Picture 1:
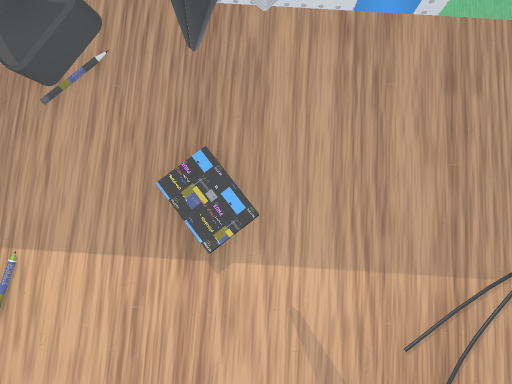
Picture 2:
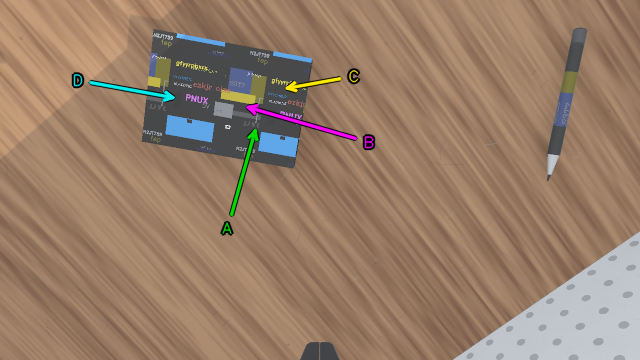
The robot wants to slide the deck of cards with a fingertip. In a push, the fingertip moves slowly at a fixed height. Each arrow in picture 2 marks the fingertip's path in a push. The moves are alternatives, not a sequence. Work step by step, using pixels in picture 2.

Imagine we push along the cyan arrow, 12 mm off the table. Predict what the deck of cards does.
Center of mass: (228, 101)
Path: (90, 82) to (172, 97)
Looking along the push, its line passes 4 mm right of the center of mass.
That leaves almost no lever to turn it.
Answer: It slides along with almost no turn.

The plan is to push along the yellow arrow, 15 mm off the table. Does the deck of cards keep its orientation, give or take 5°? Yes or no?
Center of mass: (228, 101)
Path: (339, 78) to (287, 88)
Looking along the push, its line passes 1 mm right of the center of mass.
That leaves almost no lever to turn it.
Answer: Yes

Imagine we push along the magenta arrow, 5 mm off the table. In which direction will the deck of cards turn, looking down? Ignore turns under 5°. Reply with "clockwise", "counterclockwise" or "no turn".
Center of mass: (228, 101)
Path: (355, 138) to (248, 107)
Looking along the push, its line passes 1 mm left of the center of mass.
That leaves almost no lever to turn it.
Answer: no turn
